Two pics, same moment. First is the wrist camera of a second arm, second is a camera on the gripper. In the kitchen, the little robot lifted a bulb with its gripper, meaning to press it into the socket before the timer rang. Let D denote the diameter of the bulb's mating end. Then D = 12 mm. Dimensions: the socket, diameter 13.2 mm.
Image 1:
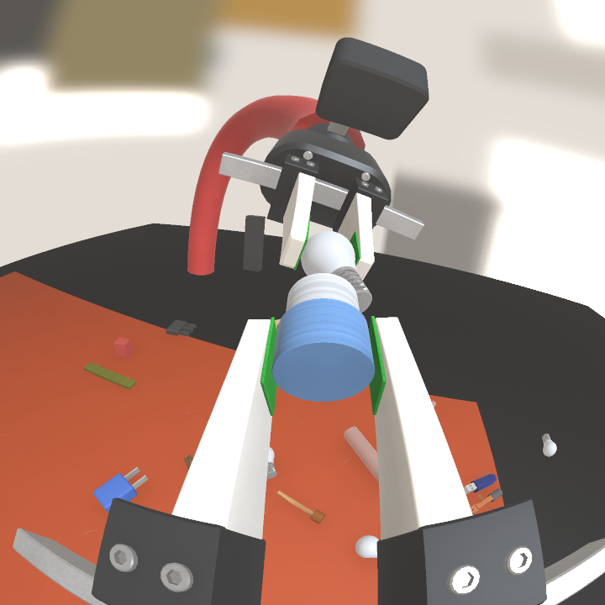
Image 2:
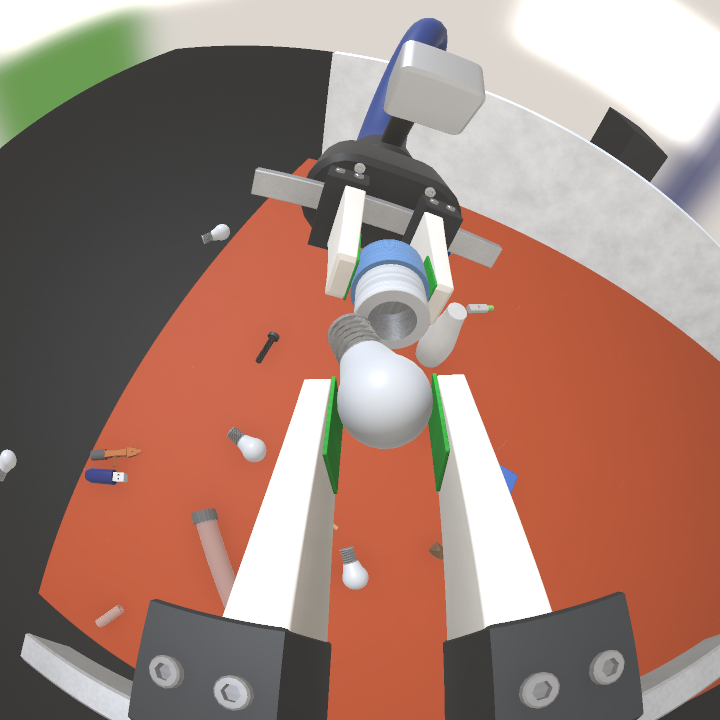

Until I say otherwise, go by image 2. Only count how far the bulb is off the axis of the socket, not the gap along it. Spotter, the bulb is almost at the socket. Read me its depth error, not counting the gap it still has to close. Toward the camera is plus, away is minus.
-0.7 mm
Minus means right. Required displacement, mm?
-11.4 mm
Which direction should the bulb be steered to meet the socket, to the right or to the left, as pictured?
It should be steered to the right.
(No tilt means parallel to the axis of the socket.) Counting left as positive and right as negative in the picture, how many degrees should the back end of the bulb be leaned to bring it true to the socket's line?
21°
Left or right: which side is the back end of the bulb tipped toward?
Right
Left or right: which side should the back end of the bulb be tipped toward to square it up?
Left
